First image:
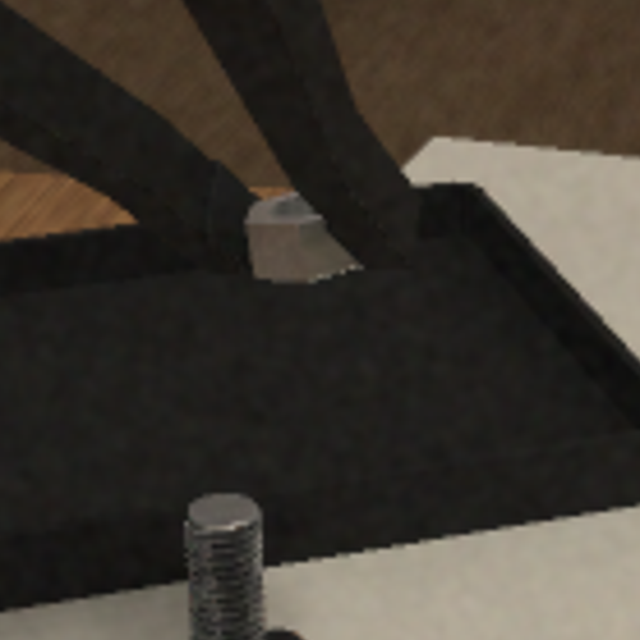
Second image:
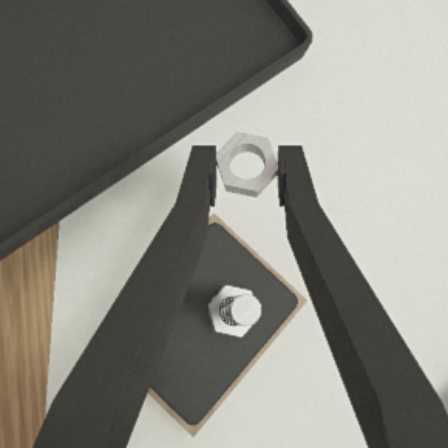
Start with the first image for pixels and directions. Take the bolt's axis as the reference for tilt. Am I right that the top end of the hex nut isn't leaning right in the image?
Yes
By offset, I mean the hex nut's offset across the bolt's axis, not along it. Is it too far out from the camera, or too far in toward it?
Too far out from the camera, 37.8 mm.
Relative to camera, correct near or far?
Near
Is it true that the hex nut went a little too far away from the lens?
Yes
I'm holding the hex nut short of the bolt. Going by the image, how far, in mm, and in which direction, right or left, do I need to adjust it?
13.9 mm, left
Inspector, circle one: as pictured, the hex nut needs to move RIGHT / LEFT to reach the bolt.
Left
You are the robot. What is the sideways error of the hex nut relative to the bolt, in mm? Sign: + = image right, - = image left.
+13.9 mm
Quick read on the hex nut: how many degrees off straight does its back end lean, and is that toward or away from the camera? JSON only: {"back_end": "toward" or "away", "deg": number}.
{"back_end": "away", "deg": 5.8}
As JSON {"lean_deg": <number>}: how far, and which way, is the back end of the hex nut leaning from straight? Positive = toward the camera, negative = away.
{"lean_deg": -5.8}
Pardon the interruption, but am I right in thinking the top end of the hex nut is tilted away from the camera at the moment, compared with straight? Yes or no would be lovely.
Yes
